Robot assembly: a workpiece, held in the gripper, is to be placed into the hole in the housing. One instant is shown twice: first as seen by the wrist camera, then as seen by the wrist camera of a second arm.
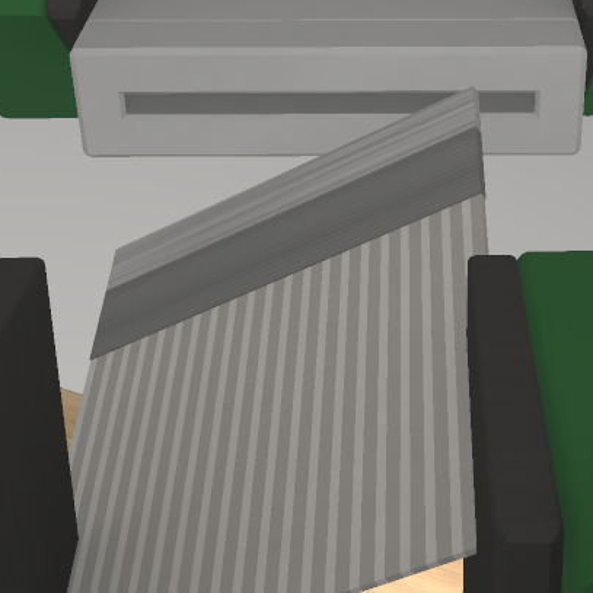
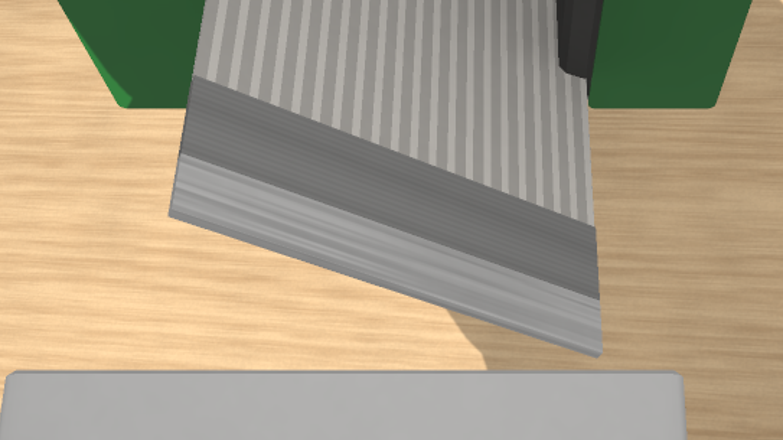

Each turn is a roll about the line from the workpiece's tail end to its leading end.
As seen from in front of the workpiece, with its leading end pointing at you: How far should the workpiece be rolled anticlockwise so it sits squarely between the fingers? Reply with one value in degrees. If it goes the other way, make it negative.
29
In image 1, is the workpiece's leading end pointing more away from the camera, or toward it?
away
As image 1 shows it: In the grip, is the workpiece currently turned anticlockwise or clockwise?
anticlockwise
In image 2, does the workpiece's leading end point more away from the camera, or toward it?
toward
